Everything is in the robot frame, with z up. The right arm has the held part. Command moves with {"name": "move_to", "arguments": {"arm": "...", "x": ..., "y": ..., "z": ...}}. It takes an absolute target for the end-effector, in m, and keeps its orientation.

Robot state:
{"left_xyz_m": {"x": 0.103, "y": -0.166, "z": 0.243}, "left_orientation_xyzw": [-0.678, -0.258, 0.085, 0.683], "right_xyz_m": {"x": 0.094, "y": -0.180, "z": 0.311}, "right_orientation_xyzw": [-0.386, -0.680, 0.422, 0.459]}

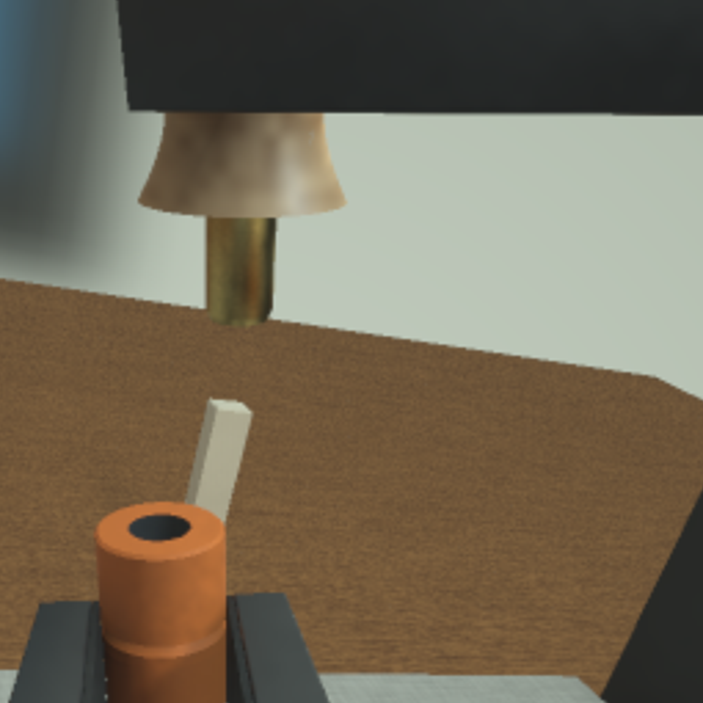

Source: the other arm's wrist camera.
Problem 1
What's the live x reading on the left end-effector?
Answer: 0.103
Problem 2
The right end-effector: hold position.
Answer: {"name": "move_to", "arguments": {"arm": "right", "x": 0.094, "y": -0.180, "z": 0.311}}
